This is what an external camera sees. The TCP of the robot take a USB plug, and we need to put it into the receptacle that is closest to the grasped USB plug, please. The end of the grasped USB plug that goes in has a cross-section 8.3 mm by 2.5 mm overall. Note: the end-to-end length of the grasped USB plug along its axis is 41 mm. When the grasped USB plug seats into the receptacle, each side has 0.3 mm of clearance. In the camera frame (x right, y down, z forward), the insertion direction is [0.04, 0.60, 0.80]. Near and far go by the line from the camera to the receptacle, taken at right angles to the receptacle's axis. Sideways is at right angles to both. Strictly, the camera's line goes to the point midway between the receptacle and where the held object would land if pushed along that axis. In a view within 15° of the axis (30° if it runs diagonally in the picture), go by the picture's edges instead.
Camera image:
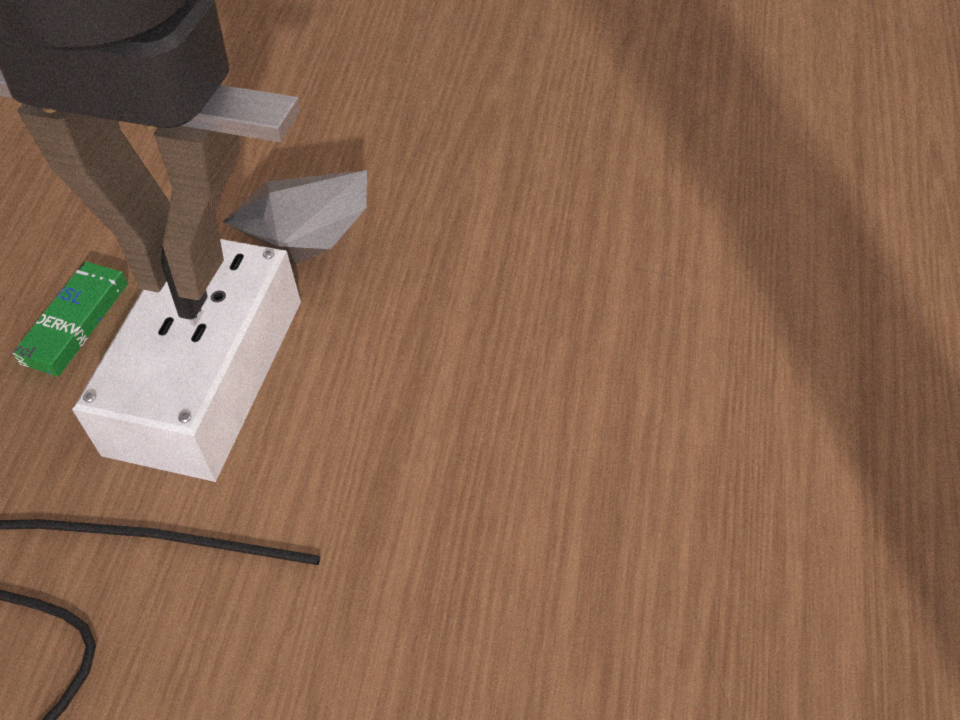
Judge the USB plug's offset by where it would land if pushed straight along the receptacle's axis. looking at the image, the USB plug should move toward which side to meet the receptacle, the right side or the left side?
the left side
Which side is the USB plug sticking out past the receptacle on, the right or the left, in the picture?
right
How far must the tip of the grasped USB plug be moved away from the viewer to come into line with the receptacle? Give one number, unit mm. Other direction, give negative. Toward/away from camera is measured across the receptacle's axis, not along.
1.1
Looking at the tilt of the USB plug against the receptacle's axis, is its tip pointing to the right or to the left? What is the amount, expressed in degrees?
Left, 3.4°
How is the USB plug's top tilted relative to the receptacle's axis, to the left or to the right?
Right
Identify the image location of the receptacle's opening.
[198, 332]
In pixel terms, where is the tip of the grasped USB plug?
[197, 318]
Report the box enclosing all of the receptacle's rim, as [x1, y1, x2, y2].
[192, 324, 205, 341]
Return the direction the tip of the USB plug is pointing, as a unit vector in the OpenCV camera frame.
[0.01, 0.66, 0.75]
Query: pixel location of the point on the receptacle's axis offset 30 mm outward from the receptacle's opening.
[178, 283]
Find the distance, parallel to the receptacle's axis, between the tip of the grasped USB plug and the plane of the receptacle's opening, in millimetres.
9.3 mm
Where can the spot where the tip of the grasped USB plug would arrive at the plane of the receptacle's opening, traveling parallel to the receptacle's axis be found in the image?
[203, 333]
